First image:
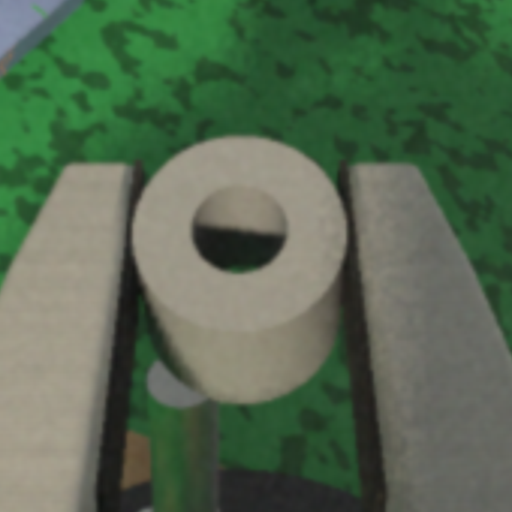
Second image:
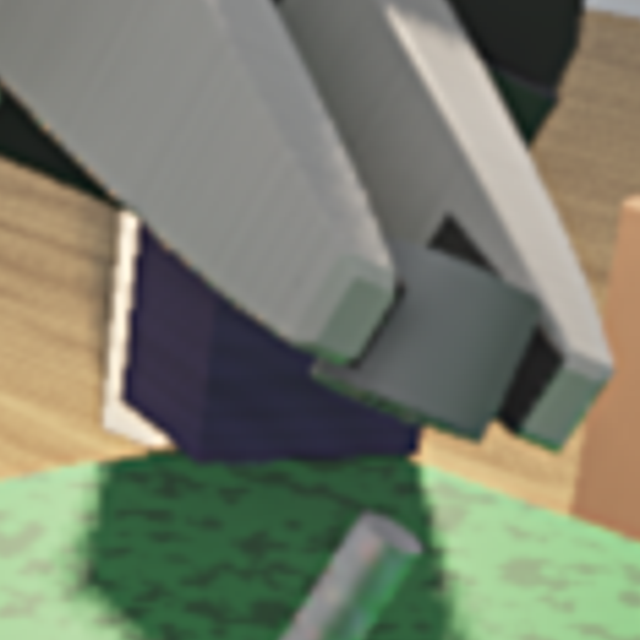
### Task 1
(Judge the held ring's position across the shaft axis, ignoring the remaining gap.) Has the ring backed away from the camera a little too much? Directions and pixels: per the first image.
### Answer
No
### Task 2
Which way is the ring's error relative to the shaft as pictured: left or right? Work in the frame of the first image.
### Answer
Right
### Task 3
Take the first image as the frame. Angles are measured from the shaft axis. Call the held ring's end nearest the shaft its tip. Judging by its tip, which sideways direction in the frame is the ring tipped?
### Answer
Right
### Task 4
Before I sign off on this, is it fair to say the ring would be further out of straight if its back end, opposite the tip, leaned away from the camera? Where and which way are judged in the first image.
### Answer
No
